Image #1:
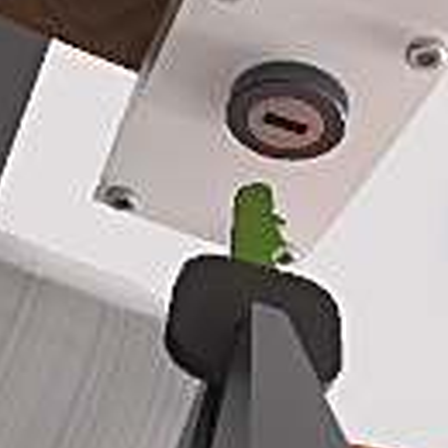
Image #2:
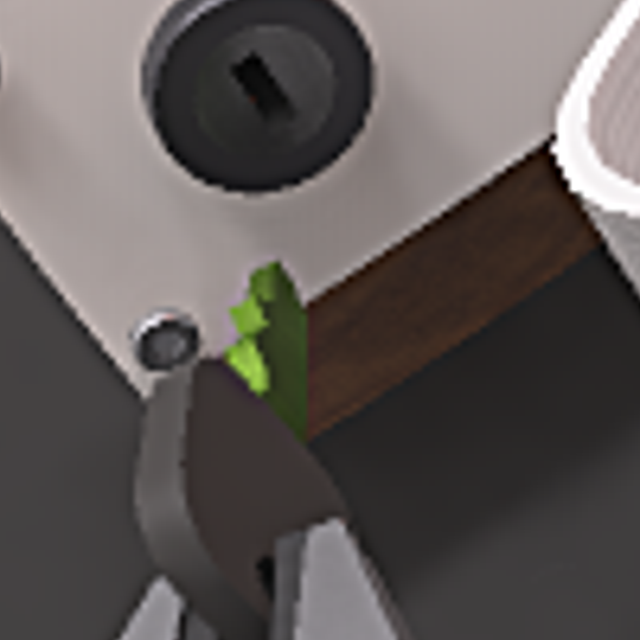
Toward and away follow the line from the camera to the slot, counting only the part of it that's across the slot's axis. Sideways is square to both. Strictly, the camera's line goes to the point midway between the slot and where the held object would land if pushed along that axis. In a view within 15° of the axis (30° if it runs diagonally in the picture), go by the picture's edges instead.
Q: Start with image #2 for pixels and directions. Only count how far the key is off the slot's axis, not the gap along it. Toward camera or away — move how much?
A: 4.5 mm toward the camera.
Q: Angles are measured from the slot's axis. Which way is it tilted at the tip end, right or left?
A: right
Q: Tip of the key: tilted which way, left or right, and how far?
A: 17° to the right
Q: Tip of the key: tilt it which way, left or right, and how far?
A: 17° to the left
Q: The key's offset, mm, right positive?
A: -8.0 mm
